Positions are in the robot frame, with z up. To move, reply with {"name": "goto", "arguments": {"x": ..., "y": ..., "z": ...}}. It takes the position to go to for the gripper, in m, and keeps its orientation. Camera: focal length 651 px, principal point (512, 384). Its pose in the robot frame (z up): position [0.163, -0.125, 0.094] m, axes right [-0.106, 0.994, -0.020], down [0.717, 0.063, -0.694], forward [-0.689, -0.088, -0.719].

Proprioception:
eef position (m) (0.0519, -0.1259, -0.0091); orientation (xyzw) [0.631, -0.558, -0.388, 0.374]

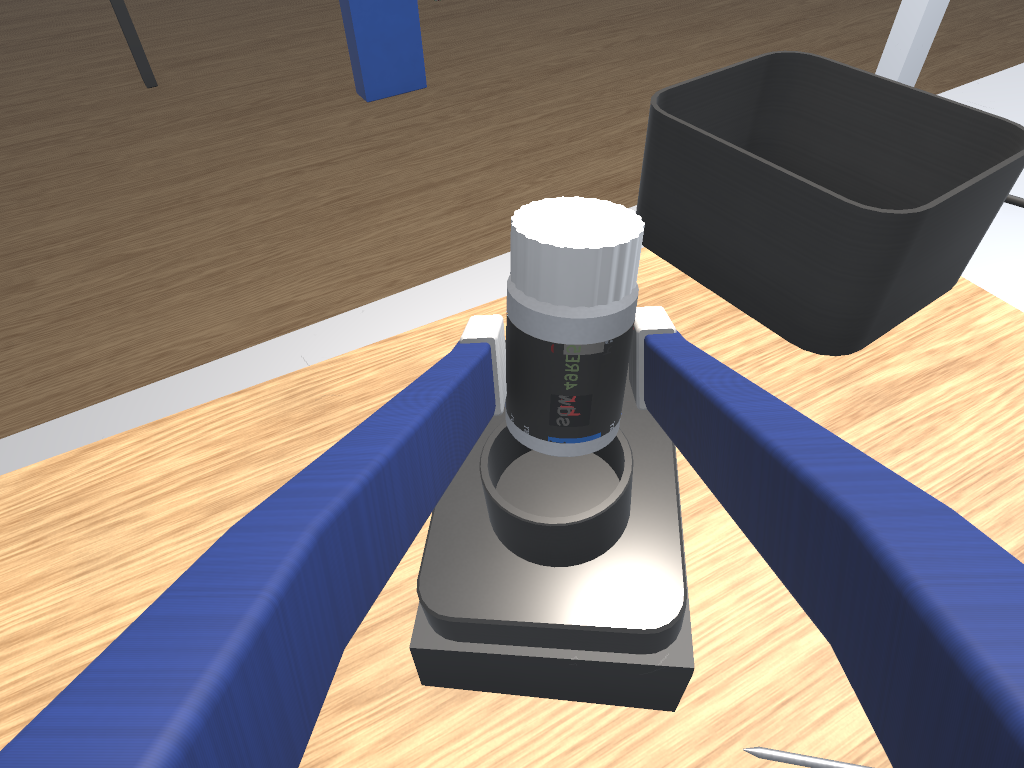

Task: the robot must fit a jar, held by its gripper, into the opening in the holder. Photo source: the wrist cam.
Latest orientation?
[0.631, -0.558, -0.388, 0.374]

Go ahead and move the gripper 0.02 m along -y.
{"name": "goto", "arguments": {"x": 0.0519, "y": -0.1459, "z": -0.0091}}

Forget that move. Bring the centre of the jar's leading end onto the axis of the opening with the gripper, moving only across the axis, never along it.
{"name": "goto", "arguments": {"x": 0.0486, "y": -0.1284, "z": -0.0093}}
